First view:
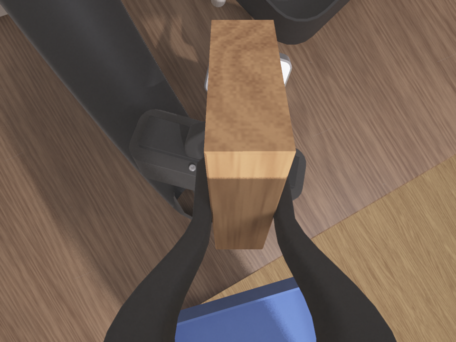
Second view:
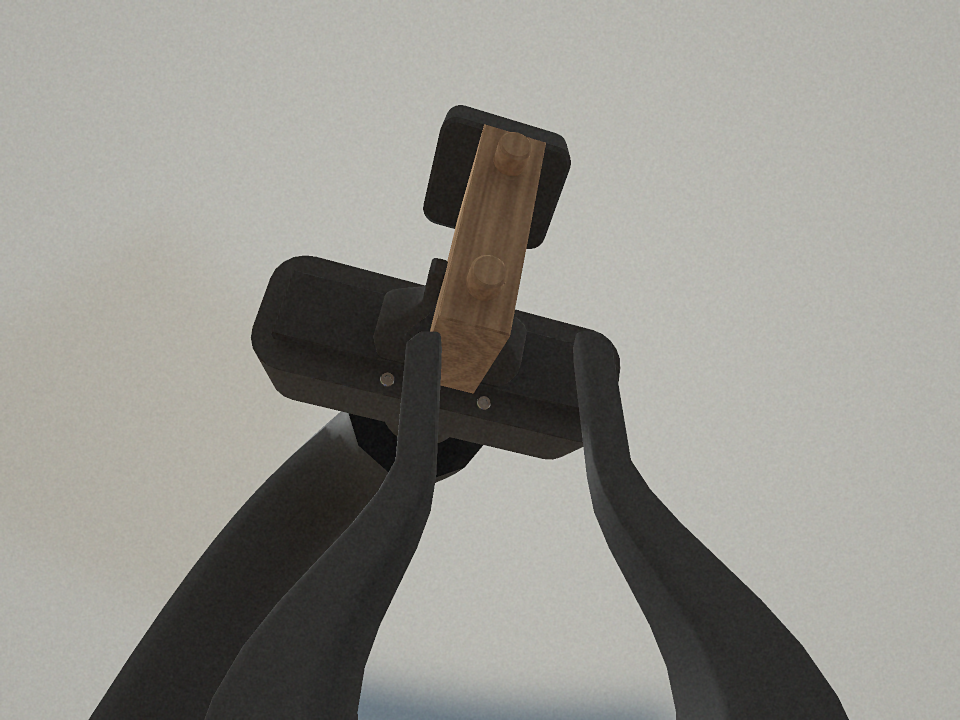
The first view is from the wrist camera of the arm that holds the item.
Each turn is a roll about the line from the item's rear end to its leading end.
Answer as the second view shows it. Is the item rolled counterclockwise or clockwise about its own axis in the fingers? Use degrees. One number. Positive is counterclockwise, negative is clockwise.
0

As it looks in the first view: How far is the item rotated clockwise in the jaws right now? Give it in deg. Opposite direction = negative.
0
